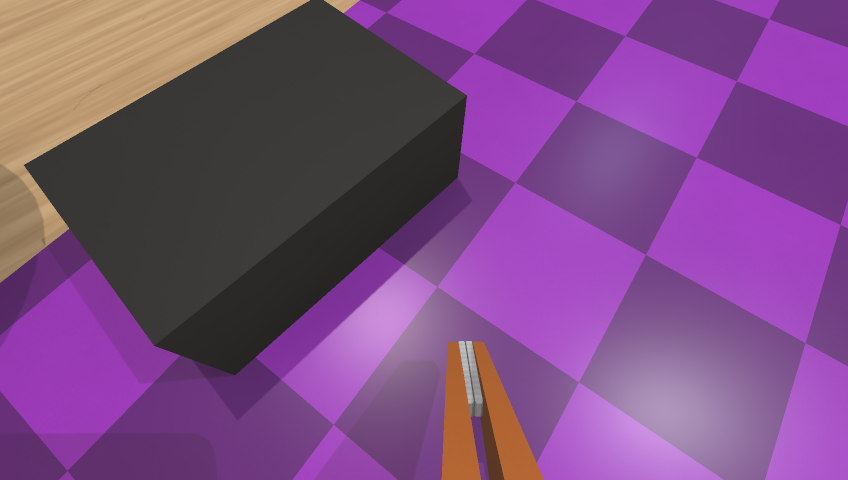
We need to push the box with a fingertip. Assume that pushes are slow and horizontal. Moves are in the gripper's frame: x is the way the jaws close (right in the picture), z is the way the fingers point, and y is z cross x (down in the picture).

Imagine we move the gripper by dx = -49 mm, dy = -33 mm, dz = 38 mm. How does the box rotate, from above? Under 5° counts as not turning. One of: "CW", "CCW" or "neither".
neither

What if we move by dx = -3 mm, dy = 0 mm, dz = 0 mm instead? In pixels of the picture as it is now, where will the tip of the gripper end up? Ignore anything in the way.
(454, 347)

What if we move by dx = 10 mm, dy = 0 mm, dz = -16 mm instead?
(516, 392)

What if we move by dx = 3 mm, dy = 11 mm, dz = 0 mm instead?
(474, 381)

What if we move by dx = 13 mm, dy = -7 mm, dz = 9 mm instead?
(509, 306)

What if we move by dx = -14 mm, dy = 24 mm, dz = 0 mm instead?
(413, 418)

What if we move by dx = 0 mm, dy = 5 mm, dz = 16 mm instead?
(459, 327)
